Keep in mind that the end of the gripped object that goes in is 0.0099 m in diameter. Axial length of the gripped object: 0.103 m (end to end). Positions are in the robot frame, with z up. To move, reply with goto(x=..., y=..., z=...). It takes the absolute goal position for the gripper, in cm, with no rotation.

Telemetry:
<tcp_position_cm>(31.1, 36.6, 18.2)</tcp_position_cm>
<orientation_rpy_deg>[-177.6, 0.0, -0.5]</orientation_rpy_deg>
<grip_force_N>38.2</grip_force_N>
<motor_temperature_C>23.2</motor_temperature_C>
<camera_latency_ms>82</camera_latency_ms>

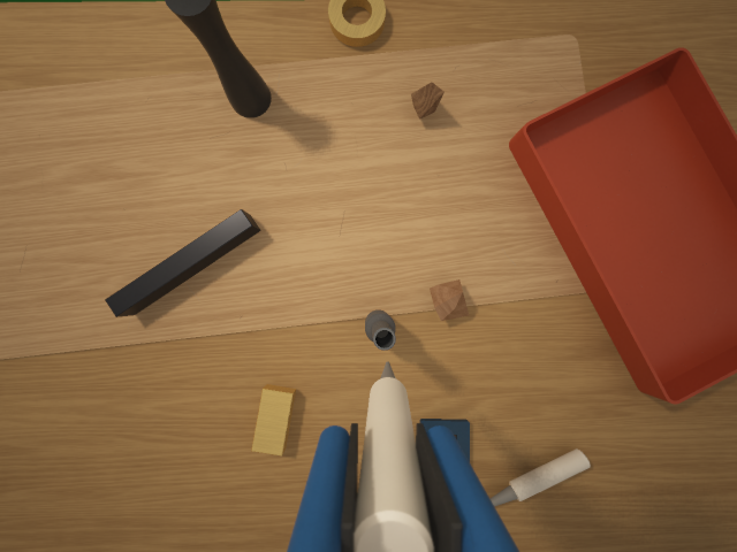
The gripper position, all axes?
(31.1, 36.6, 18.2)
